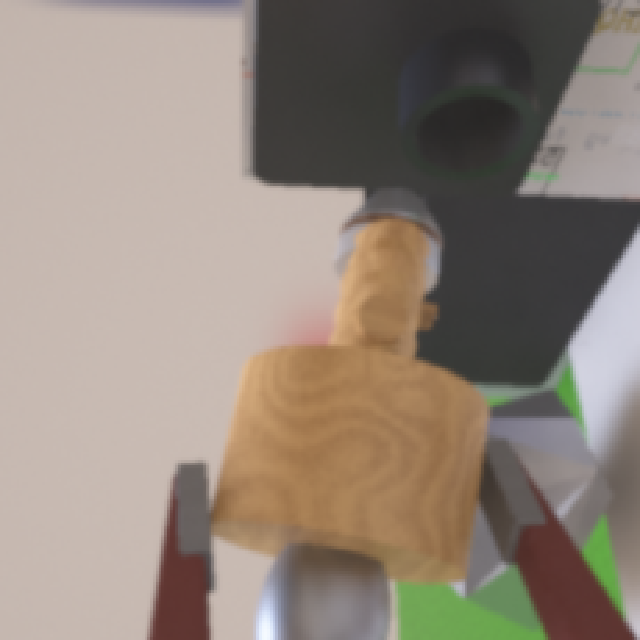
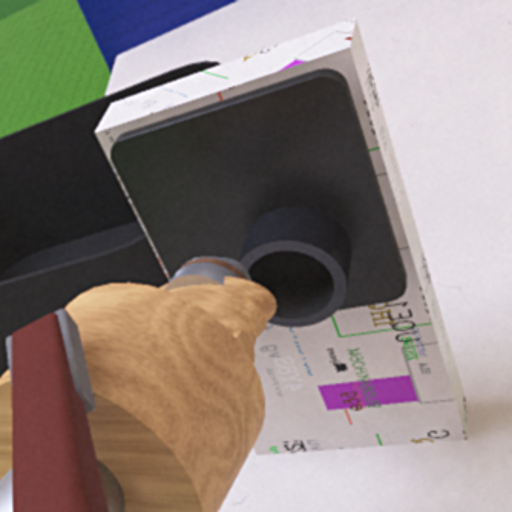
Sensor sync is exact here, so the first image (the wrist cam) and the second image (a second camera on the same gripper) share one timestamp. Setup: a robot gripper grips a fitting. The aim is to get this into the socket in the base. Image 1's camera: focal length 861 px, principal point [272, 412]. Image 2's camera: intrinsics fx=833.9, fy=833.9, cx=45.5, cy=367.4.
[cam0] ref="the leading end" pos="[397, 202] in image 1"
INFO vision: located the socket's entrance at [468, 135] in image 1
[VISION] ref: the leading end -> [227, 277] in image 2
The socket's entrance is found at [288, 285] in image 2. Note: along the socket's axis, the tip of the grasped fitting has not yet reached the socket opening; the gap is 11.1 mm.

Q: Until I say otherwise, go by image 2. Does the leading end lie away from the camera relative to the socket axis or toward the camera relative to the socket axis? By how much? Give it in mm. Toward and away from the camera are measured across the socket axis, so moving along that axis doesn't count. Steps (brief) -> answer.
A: Image 2: leading end at [227, 277], socket at [288, 285]
Image 1: leading end at [397, 202], socket at [468, 135]
Let g be the gap along the axis, d the offset away from image 2's camera, and s the offset to the right in image 2
s ≈ -15.3 mm
In image 2 it looks 0.8 mm out along the axis: 0.63 g + 0.78 d + 0.04 s = 0.8
In image 1 it looks -16.1 mm across the axis (right is positive): 0.68 d + 0.73 s = -16.1
Solving: g = 11.2 mm, d = -7.3 mm
So: Toward, 7.3 mm

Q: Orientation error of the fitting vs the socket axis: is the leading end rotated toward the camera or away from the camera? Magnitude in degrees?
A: Away, 4°

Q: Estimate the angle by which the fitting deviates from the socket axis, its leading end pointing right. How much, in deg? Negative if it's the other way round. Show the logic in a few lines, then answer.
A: Leading end at [227, 277]
50 mm back along its center line: [143, 396]
If it were straight, that would be at [184, 422]
The difference has a component of 45.4 px left
At about 4.73 px/mm, that's 45.4 / 4.73 = 9.6 mm
Its rear end leans asin(9.6 / 50) = 11° that way, so its leading end points right
So: 11

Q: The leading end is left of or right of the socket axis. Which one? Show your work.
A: Leading end at [227, 277], socket at [288, 285]
Gap along the axis ≈ 11.1 mm
Pushed straight in, it lands at [235, 251]
Its miss has a component of 60.0 px left
Scale that way ≈ 3.91 px/mm
Offset = 60.0 / 3.91 = 15.3 mm
So: Left
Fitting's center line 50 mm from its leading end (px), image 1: [358, 417]
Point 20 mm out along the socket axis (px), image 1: [474, 211]
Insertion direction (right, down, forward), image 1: [0.04, -0.91, 0.41]
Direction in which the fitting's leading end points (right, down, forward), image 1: [0.20, -0.94, 0.29]
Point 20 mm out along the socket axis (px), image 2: [277, 336]
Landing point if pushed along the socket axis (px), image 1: [396, 162]
